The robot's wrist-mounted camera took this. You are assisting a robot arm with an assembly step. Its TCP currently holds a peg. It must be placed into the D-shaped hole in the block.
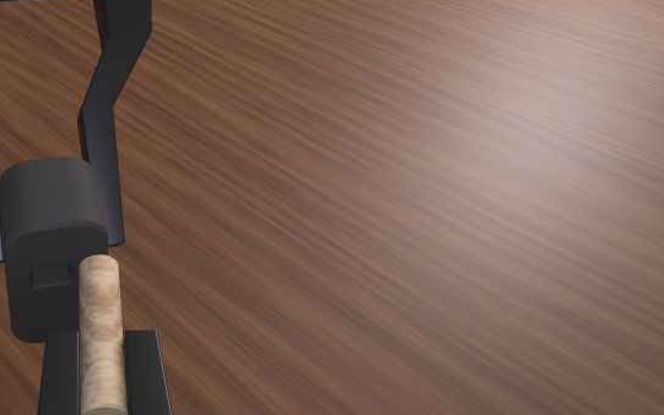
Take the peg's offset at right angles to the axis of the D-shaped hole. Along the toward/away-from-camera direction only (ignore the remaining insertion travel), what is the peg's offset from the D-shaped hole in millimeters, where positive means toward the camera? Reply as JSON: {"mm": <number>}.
{"mm": 1}

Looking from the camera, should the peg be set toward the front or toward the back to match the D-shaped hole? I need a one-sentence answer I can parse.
It should be set toward the back.

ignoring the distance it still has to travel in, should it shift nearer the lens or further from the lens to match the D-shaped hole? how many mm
further from the lens, 1 mm

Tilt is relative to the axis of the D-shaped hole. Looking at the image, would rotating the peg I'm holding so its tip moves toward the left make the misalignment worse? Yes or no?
No

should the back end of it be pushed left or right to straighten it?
right

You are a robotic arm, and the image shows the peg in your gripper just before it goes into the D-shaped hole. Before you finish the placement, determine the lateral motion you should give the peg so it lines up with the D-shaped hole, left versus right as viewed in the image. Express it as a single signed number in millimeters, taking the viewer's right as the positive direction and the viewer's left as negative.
-9 mm

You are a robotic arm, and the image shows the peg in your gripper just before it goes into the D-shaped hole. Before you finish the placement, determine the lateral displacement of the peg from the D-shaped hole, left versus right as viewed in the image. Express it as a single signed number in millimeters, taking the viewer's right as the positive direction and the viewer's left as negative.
+9 mm

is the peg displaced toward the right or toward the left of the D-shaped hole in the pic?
toward the right

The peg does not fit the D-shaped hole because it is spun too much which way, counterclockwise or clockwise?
clockwise

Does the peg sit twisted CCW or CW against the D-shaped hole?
It sits twisted 8° CW.

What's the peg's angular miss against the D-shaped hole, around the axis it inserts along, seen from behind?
8 degrees clockwise
